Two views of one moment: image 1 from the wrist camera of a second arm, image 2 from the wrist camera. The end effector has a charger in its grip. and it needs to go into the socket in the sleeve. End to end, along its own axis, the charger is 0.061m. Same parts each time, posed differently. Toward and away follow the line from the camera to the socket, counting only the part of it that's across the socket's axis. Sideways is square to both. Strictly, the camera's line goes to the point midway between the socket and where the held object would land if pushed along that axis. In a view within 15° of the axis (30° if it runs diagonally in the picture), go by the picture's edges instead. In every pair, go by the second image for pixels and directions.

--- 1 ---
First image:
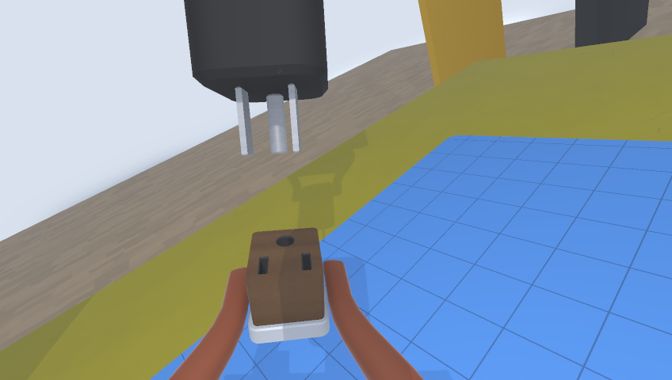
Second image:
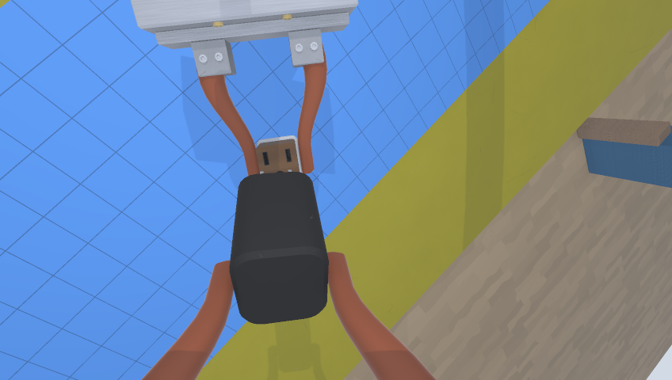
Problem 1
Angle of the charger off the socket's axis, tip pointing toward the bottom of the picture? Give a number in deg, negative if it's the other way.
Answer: -20.9
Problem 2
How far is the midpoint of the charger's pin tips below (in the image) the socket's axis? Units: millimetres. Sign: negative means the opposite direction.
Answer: 2.9
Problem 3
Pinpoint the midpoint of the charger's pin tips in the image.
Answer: [277, 184]
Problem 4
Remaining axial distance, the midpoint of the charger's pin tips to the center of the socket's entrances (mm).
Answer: 31.7 mm

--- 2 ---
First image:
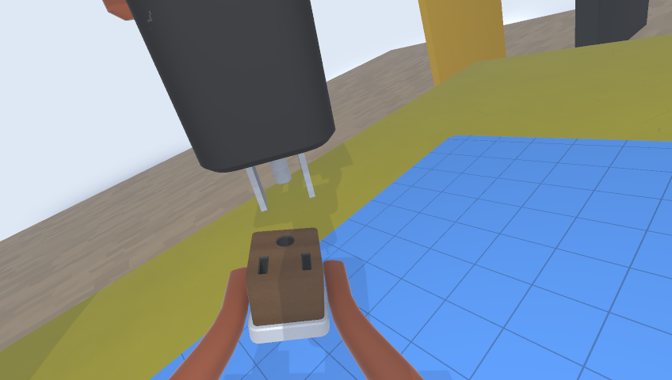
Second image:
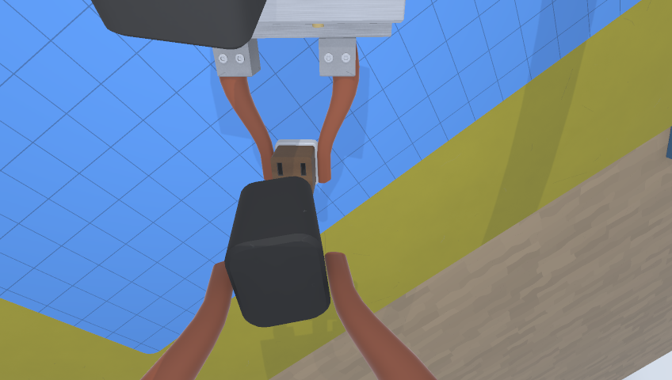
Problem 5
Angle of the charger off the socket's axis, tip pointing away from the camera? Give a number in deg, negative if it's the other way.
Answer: 5.1
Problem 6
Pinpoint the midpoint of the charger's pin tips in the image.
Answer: [281, 197]
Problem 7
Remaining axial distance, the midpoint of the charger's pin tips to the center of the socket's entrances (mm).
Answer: 21.8 mm

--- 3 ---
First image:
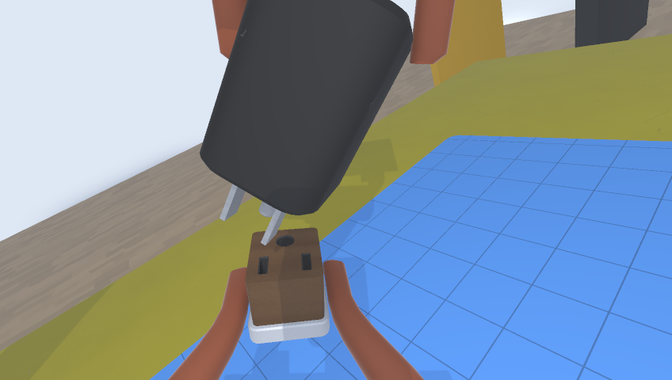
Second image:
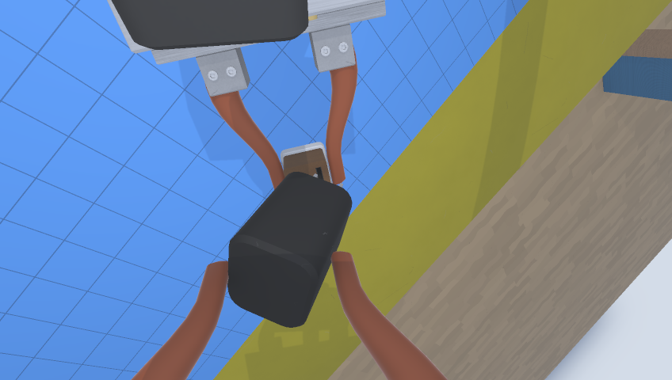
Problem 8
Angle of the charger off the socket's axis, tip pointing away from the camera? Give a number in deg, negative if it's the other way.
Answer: -0.6
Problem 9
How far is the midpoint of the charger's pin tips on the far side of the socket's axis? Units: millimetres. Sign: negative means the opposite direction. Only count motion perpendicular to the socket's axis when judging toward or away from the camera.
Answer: -1.4
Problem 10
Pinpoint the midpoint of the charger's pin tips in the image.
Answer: [325, 192]
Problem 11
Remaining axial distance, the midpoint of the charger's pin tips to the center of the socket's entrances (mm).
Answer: 13.2 mm
